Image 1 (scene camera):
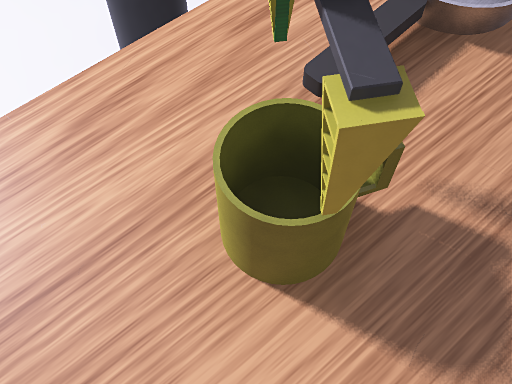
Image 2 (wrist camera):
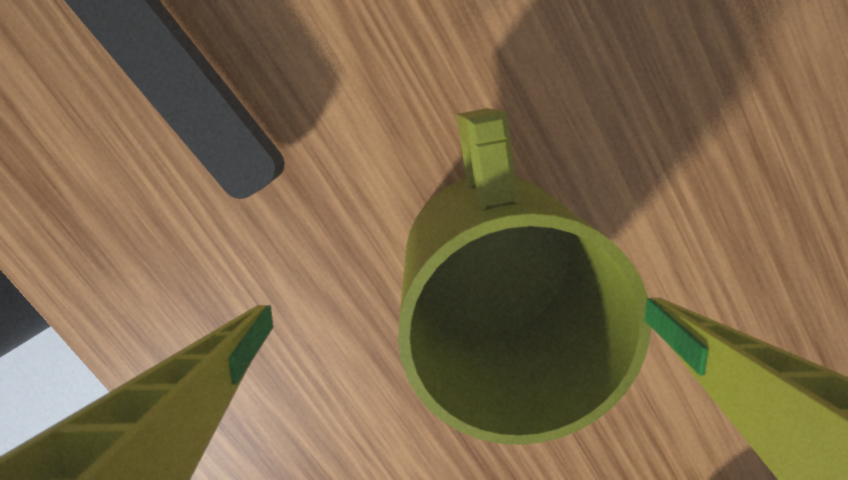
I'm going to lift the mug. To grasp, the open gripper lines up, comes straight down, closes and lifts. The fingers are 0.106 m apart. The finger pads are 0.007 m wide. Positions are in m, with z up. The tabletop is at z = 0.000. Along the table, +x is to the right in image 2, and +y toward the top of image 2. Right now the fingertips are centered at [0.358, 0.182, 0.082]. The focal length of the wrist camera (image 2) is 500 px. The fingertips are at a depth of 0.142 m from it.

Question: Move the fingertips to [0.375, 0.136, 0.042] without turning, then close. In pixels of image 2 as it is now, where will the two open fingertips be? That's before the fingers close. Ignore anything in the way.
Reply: [356, 380] and [629, 374]

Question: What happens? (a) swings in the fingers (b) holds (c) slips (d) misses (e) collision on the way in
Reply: c

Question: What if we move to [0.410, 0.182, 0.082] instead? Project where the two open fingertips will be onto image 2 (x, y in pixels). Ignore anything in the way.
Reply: [455, 315] and [826, 308]

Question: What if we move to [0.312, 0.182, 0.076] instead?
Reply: [122, 307] and [480, 300]
